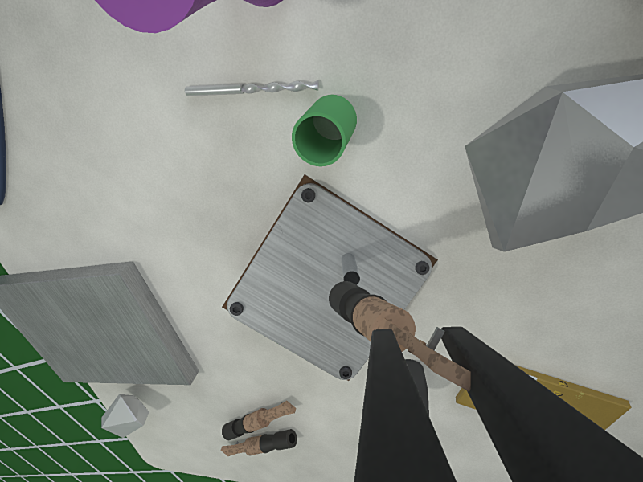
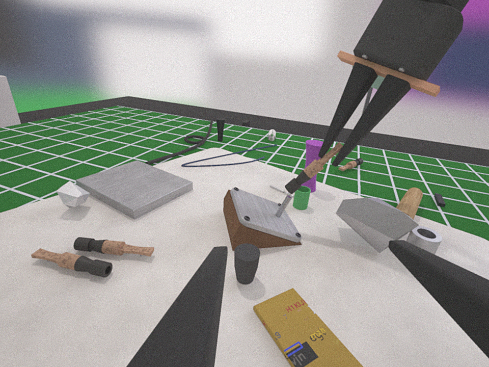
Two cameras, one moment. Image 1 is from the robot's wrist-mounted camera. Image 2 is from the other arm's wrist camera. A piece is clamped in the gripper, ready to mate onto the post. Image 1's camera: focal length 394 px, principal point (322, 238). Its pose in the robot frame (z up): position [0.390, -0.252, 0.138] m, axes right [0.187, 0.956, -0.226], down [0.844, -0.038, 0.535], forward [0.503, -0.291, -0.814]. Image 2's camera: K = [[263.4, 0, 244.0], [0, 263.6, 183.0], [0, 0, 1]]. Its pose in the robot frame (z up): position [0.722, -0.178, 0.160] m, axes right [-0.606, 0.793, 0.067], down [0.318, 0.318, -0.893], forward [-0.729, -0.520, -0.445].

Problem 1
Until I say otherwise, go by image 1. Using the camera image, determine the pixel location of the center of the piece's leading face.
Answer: (344, 297)

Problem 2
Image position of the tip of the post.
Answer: (351, 278)

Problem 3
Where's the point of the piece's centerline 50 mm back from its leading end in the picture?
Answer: (405, 339)

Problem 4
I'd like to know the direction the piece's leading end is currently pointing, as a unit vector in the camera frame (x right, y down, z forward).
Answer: [-0.25, -0.07, 0.97]

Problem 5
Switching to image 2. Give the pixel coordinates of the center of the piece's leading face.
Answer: (288, 190)

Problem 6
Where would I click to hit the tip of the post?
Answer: (289, 196)

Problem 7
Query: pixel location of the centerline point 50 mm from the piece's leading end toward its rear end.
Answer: (324, 159)

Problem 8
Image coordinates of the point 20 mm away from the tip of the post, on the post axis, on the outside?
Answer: (298, 181)

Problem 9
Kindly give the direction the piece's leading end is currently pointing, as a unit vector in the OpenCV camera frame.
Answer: [-0.69, 0.64, 0.33]

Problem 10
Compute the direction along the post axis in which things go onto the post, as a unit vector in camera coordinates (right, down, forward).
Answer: [-0.45, 0.83, 0.32]

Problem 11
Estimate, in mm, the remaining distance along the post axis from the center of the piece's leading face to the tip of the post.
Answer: 6.9 mm

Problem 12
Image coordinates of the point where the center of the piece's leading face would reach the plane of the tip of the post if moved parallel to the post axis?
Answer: (285, 195)

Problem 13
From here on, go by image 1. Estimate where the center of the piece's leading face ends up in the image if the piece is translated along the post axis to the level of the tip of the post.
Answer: (343, 290)

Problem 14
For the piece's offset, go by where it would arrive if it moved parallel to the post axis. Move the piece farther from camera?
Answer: No

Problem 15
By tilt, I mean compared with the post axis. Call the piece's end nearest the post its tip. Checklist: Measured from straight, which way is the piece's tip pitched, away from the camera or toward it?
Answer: The tip is pitched 6.6° away from the camera.

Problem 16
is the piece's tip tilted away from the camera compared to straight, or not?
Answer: yes

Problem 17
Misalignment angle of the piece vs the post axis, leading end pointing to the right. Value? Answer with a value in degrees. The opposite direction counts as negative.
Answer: -16.4

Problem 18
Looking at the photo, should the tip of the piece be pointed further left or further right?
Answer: It should be pointed further right.

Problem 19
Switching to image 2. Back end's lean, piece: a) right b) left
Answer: a

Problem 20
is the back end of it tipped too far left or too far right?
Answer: right
